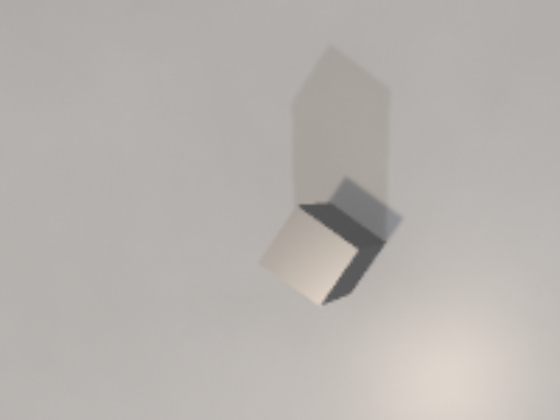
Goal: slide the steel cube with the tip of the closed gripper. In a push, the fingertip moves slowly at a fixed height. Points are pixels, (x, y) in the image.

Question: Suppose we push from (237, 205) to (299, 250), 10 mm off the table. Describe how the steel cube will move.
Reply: It slides, and turns counterclockwise by about 20° (seen from above).
